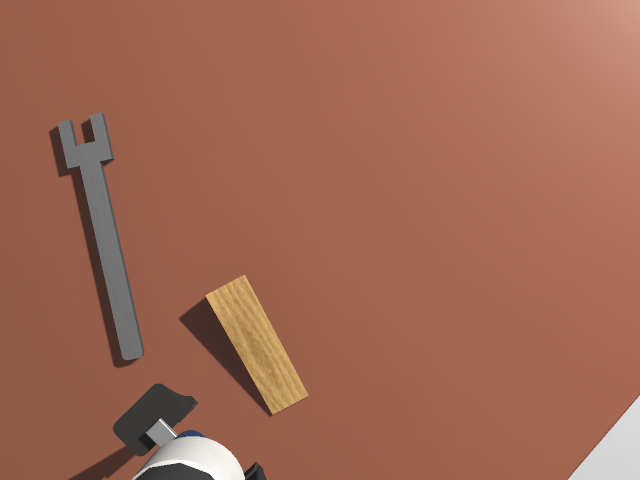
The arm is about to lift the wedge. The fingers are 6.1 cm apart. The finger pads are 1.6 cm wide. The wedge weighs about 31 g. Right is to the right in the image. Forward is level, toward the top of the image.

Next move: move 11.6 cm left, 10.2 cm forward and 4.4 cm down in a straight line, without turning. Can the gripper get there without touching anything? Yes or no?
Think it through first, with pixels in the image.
Path of the gripper's tip: (219, 439) to (78, 299)
Height above the table: 4.6 cm to 0.2 cm
After 13.6 cm, a finger hits the wrench at (135, 342).
Answer: No
